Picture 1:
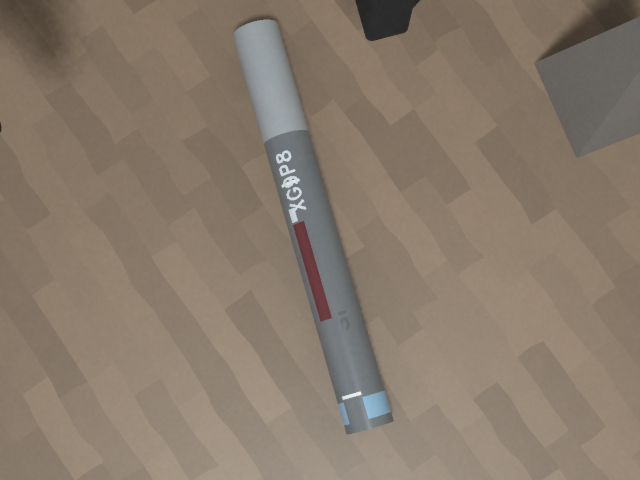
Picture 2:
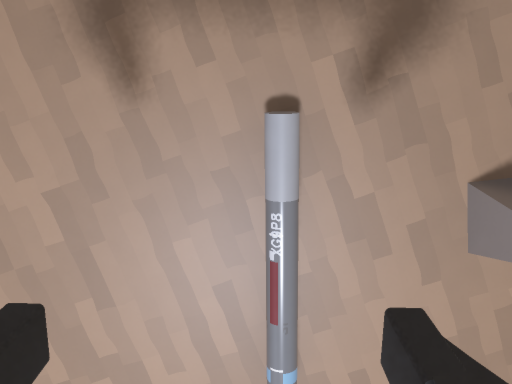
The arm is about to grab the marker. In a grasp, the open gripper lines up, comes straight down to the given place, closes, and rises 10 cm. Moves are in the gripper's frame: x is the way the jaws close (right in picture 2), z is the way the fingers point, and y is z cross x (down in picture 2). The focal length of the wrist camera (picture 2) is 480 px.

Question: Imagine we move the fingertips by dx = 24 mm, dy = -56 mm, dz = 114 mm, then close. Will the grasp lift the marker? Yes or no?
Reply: No

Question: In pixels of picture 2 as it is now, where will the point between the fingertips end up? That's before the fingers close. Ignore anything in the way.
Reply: (289, 89)

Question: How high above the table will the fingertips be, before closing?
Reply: 10 mm

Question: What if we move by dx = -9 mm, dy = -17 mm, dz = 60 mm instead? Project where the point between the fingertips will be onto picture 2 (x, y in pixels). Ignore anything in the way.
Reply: (203, 204)

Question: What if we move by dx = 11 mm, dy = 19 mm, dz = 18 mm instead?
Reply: (258, 362)
